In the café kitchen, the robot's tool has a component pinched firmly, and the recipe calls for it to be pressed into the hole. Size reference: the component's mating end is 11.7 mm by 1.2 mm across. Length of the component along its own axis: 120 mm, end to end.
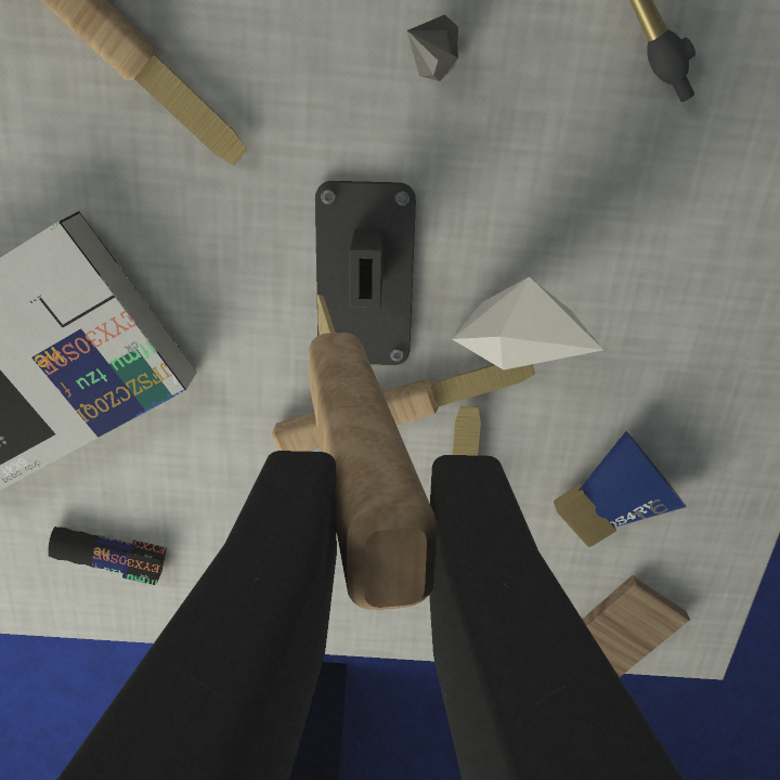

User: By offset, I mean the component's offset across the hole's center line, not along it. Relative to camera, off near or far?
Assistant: Near
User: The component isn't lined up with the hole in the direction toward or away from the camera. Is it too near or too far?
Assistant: Too near
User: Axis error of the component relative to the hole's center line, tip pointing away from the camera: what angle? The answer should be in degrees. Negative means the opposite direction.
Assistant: +5
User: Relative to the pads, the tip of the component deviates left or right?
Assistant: Left
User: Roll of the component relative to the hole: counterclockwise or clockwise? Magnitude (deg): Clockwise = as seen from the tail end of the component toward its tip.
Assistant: 0°
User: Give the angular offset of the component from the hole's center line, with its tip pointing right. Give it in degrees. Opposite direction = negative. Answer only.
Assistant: -9
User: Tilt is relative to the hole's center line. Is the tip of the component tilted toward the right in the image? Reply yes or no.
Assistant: no
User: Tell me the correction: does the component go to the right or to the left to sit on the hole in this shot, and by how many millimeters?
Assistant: To the right, 12.6 millimeters
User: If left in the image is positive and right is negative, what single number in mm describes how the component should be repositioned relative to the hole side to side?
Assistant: -12.6 mm
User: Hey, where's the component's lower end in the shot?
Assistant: (318, 308)
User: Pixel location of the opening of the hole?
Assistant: (365, 279)
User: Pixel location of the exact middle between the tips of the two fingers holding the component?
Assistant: (382, 512)
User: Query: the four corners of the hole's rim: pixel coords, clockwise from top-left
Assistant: (359, 258), (372, 258), (371, 299), (358, 298)
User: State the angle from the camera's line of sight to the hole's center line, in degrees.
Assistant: 17°
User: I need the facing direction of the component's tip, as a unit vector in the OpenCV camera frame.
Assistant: [-0.17, -0.37, 0.91]
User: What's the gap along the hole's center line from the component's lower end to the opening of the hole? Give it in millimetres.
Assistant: 67.0 mm
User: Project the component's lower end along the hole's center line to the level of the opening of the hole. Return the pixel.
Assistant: (336, 248)
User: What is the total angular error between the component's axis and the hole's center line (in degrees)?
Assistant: 11°
